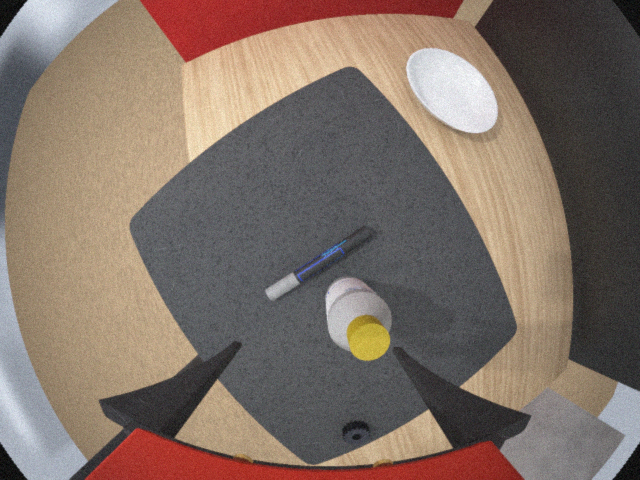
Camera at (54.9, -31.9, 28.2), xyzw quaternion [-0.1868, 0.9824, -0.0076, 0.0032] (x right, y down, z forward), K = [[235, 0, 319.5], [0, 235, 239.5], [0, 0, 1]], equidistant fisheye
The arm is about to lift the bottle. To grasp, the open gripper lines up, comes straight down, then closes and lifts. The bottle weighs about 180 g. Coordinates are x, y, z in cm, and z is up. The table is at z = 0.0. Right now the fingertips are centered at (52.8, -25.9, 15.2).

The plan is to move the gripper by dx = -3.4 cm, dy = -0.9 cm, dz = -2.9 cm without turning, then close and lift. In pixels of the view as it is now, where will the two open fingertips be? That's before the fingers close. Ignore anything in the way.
(301, 335) and (424, 333)

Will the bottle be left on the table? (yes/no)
no

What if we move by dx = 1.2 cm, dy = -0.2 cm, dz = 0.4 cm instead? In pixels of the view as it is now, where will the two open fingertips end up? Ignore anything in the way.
(223, 335) and (378, 344)

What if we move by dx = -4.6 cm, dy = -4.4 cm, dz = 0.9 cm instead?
(341, 315) and (483, 307)

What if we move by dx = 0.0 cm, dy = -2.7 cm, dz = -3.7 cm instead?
(268, 293) and (392, 297)

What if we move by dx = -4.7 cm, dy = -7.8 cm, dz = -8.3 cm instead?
(347, 250) and (438, 252)

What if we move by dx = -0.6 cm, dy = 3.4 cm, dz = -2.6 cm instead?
(247, 368) and (369, 374)

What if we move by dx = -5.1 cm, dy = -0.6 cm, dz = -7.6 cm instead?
(322, 326) and (417, 324)

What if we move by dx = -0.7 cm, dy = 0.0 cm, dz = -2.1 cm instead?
(260, 336) and (392, 339)

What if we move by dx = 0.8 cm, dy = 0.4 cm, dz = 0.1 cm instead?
(227, 343) and (378, 352)
